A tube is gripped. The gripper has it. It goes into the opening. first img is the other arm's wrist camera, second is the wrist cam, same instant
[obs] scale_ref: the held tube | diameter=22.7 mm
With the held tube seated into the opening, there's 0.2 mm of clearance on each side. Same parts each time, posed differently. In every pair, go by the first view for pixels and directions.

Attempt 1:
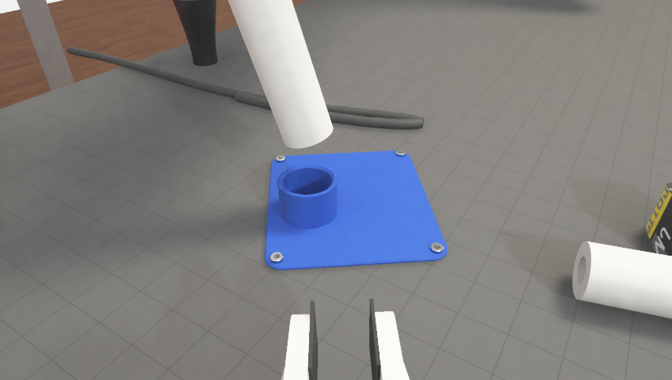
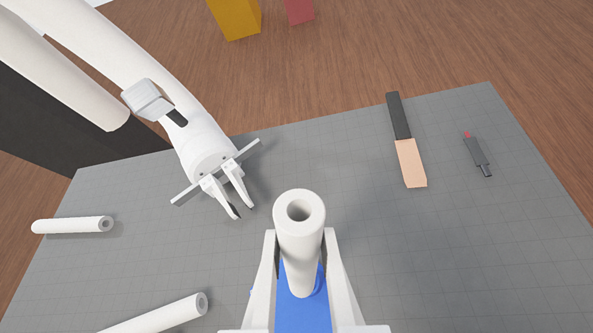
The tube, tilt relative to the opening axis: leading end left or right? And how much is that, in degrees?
right, 16°

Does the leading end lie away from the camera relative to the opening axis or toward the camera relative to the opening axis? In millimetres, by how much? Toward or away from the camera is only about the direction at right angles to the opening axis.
away, 3.9 mm

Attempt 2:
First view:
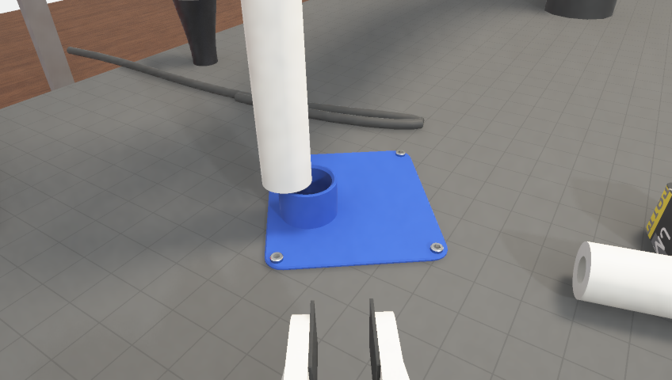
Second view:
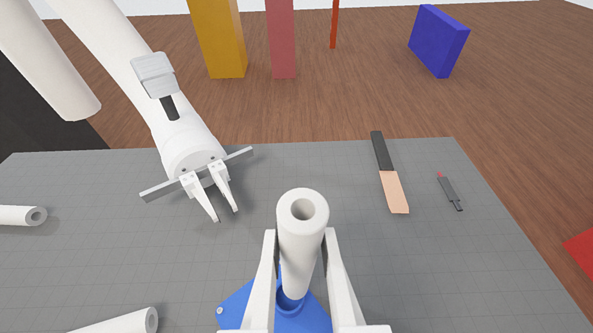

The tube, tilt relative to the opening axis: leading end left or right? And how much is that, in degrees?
0°

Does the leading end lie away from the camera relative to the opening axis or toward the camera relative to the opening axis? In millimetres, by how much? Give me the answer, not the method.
toward, 2.2 mm

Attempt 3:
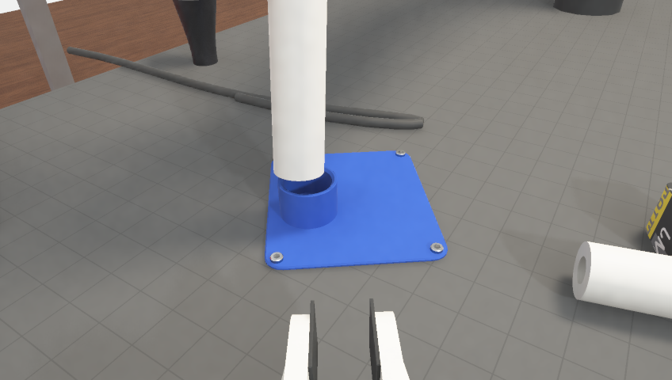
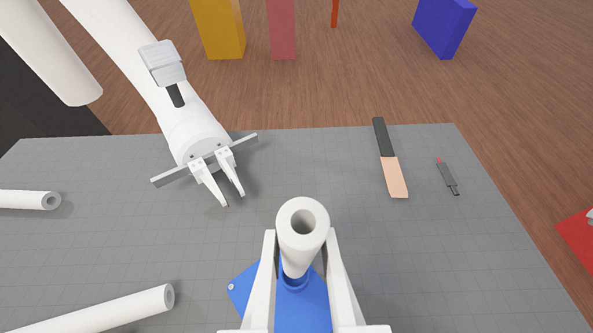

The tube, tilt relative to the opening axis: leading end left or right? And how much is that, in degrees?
left, 3°

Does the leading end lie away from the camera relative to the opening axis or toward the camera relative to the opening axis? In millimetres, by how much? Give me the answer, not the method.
toward, 3.9 mm

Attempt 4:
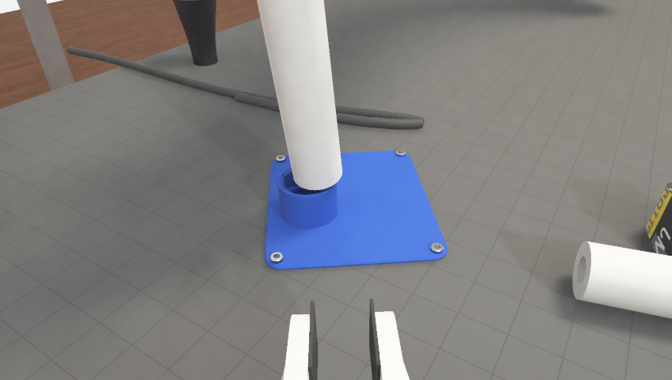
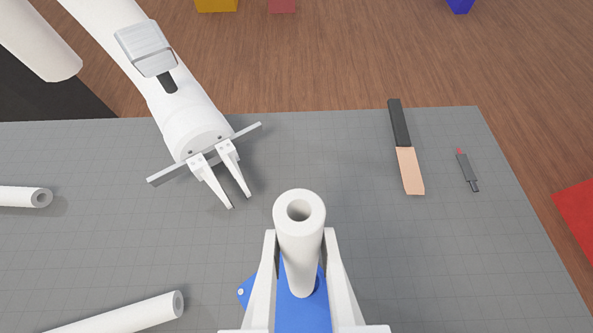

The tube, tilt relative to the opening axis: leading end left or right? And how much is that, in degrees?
right, 5°

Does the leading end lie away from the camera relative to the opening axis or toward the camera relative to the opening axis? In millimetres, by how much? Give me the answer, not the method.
toward, 1.2 mm
